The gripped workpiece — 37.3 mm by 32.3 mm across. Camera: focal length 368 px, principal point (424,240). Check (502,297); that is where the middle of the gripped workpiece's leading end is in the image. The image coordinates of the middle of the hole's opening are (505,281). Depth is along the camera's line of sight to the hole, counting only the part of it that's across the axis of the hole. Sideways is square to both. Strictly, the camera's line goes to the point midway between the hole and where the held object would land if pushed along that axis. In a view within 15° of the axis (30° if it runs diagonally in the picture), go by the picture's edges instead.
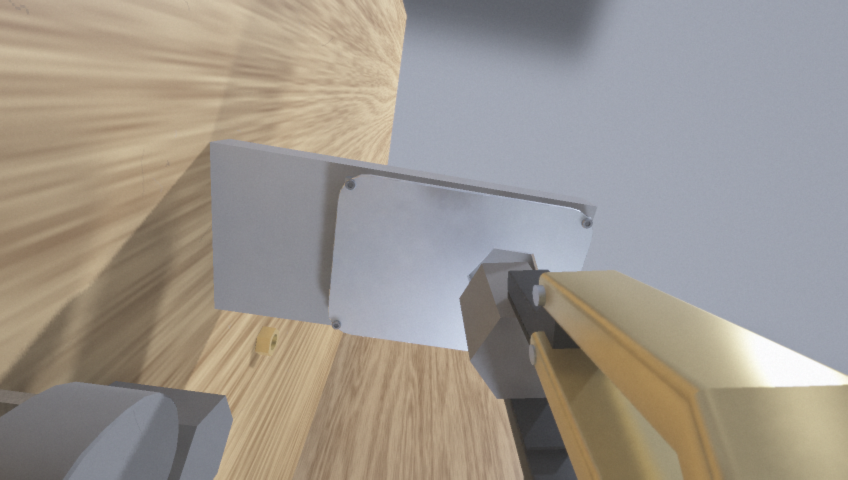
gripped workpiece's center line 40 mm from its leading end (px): (527,359)
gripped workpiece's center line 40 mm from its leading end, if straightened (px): (527,356)
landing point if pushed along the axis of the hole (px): (490,268)

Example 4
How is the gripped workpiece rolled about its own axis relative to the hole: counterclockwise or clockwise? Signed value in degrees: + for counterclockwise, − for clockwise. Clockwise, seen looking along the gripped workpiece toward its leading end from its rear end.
+12

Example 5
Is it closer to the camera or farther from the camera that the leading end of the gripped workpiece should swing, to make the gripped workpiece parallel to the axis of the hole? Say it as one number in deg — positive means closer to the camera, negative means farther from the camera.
-1

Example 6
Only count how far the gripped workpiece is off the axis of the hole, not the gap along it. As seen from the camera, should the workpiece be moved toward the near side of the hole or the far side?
far

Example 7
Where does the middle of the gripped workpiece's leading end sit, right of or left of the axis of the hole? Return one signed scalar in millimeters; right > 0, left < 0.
-3.9

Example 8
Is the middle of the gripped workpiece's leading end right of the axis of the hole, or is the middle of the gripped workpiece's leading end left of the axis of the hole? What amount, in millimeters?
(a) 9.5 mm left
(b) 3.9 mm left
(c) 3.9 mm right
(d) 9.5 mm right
b

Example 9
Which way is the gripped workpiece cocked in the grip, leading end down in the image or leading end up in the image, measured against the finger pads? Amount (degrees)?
up, 2°
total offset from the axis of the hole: 10.8 mm
